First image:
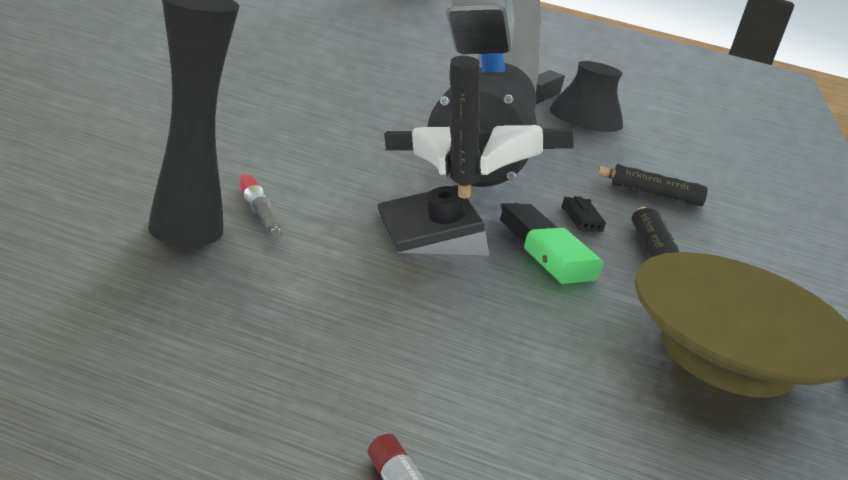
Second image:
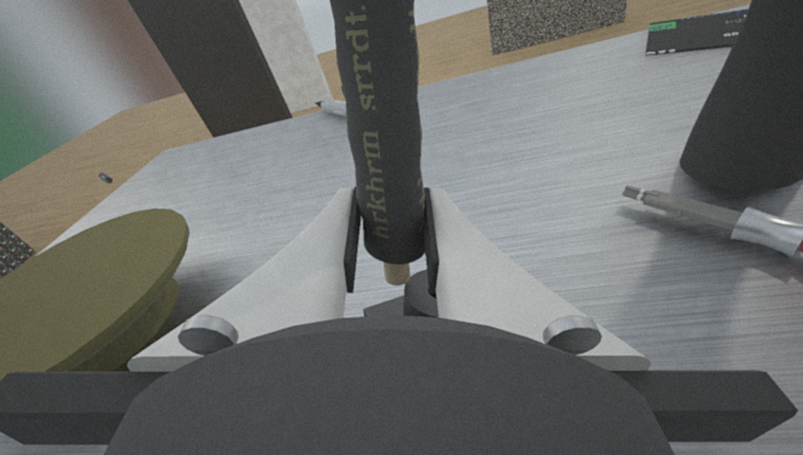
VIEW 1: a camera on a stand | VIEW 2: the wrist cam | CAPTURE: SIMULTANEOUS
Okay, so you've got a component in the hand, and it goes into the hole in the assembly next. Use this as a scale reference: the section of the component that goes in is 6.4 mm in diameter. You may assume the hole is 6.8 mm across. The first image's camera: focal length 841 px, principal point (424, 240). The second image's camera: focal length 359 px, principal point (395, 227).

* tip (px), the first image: (464, 195)
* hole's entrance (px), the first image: (444, 194)
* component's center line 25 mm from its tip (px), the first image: (464, 150)
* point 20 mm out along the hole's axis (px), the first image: (440, 159)
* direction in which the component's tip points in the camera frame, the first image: [0.02, 0.85, 0.53]
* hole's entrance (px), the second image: (441, 290)
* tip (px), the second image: (397, 277)
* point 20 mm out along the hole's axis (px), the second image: (448, 219)
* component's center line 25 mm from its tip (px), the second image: (389, 187)
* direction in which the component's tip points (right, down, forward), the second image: [0.08, 0.85, 0.52]
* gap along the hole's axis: 1.5 mm
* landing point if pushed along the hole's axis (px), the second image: (397, 282)
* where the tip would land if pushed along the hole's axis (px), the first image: (464, 197)

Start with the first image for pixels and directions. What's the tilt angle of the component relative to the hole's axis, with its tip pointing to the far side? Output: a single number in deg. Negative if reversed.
0

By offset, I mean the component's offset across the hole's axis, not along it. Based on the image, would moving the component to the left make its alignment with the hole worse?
No

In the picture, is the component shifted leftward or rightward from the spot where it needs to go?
It's shifted rightward.

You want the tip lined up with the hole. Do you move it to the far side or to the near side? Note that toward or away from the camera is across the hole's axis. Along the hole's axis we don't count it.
far side

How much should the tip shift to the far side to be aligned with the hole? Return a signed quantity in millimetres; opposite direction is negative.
+5.3

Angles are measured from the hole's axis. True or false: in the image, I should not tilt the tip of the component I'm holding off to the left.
True

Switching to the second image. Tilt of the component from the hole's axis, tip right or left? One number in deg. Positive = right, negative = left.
+5

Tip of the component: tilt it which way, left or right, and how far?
5° to the left

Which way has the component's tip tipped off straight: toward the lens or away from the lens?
Away from the lens, by 2°.

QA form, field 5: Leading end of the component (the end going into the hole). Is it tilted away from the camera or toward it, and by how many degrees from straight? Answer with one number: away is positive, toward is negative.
2°
